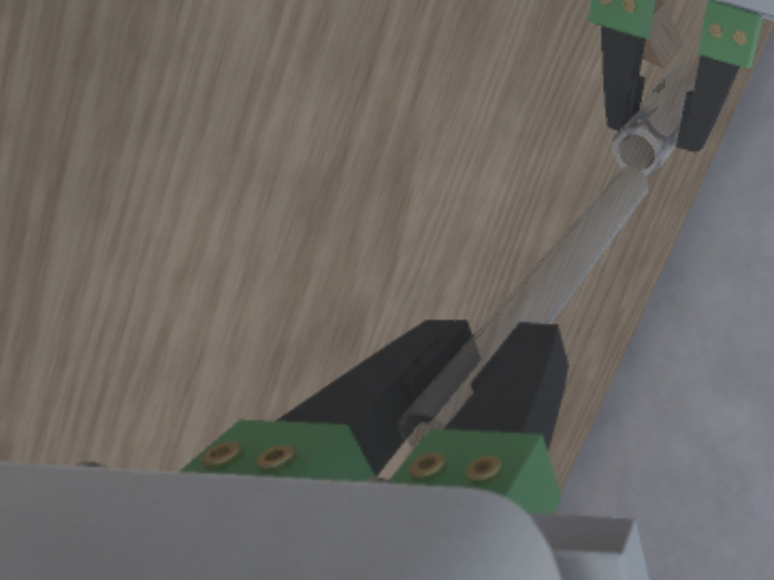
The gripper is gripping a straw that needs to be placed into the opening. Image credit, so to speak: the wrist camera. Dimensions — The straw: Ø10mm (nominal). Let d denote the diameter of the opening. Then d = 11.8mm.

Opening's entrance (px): [636, 152]
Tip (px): [631, 183]
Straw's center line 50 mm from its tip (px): [565, 265]
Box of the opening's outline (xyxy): [618, 134, 654, 169]
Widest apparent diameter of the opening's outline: 39 px
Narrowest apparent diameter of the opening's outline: 32 px
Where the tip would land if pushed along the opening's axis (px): [653, 155]

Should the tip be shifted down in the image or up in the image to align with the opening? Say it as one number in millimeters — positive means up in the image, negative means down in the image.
0.7
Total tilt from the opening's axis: 0°
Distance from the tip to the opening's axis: 5.6 mm
